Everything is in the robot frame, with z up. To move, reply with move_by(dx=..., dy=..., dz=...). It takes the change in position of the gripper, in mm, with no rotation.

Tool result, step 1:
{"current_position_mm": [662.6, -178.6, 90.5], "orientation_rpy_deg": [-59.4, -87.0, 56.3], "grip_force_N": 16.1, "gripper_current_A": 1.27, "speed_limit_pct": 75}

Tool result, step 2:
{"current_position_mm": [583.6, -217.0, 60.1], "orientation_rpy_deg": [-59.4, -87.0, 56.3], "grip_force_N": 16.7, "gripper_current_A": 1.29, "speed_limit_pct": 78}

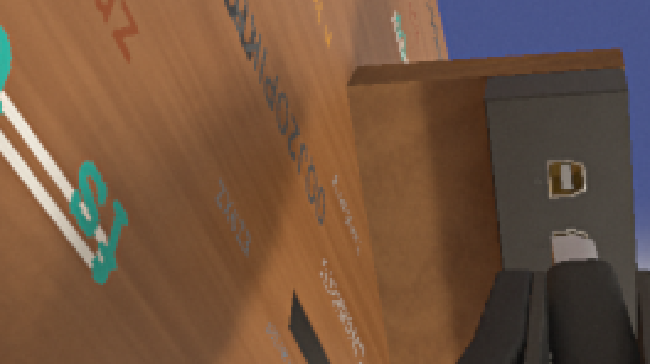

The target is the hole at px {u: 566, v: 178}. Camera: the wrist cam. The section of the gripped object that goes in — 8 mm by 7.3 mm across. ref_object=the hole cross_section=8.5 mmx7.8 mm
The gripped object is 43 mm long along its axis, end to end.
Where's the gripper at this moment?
[583.6, -217.0, 60.1]
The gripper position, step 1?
[662.6, -178.6, 90.5]
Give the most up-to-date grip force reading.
16.7 N
